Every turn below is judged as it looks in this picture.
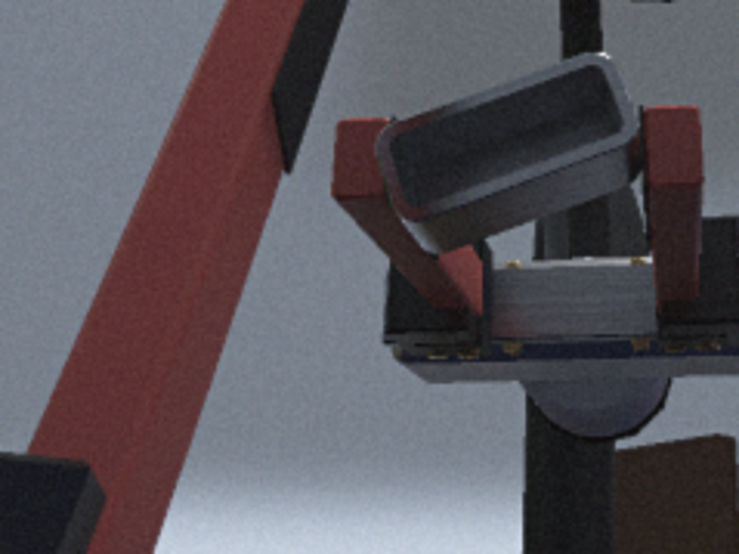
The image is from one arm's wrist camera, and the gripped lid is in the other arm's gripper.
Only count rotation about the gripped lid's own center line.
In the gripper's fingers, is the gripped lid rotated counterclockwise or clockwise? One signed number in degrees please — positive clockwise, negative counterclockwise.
-19

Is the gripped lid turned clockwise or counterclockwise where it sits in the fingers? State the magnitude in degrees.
19° counterclockwise
